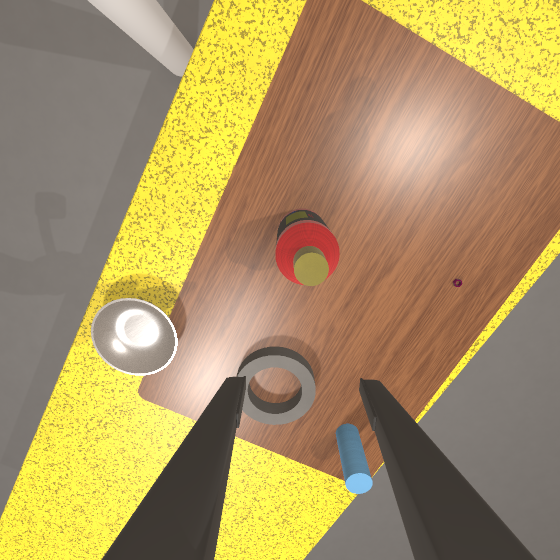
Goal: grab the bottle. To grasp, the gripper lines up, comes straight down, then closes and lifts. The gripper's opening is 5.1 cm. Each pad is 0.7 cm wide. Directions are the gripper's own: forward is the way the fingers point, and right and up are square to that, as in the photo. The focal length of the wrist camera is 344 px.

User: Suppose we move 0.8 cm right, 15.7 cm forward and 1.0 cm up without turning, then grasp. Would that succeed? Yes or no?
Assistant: Yes

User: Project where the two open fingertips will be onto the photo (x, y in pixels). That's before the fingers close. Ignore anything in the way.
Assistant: (273, 266) and (331, 267)

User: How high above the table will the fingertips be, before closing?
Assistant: 14.1 cm

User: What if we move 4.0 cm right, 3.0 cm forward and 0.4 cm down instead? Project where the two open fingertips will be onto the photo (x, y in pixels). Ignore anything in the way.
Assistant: (326, 356) and (421, 358)

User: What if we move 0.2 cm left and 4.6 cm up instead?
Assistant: (239, 285) and (364, 287)

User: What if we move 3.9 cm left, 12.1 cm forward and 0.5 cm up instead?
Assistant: (212, 283) and (277, 285)

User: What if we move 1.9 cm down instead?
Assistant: (246, 417) and (355, 420)
